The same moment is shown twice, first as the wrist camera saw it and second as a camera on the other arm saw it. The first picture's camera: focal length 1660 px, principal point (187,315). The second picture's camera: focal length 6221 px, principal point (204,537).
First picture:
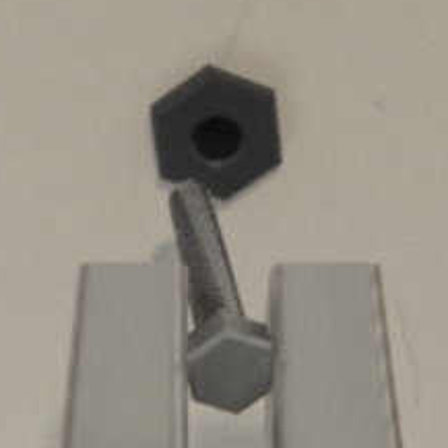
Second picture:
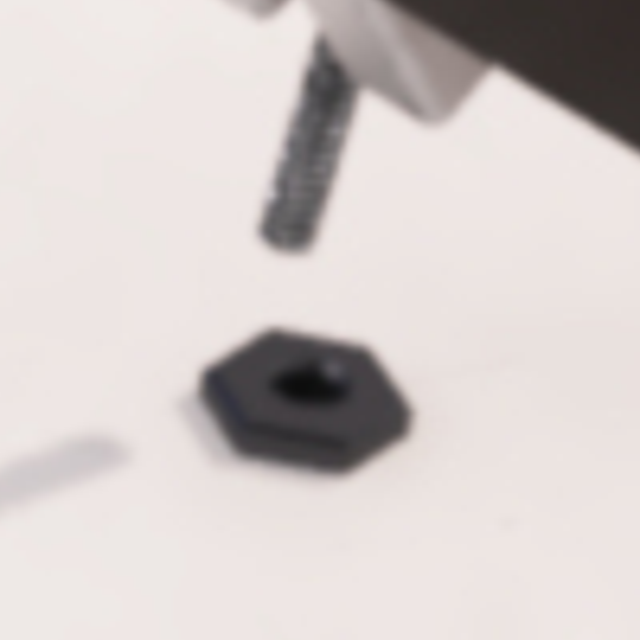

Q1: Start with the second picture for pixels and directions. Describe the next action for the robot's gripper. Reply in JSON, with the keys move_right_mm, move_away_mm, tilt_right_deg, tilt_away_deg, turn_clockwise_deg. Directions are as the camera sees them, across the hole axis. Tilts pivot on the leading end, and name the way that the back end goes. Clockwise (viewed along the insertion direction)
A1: {"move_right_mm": 2.2, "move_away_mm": -0.7, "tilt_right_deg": -6, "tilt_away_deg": -1, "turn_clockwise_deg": 0}
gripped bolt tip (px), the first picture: (189,199)
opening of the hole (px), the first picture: (217,141)
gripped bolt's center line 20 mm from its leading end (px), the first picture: (223,339)
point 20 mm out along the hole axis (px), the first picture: (230,286)
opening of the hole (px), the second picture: (309,382)
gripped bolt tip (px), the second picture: (285,240)
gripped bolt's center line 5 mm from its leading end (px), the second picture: (312,150)
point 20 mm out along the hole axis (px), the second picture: (374,14)
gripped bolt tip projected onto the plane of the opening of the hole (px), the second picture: (263,366)
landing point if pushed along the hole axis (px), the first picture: (187,153)
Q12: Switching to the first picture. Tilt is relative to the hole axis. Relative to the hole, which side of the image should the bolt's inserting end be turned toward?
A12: Right
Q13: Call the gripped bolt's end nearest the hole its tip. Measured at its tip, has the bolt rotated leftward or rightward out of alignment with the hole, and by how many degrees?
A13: Leftward, 4.3°
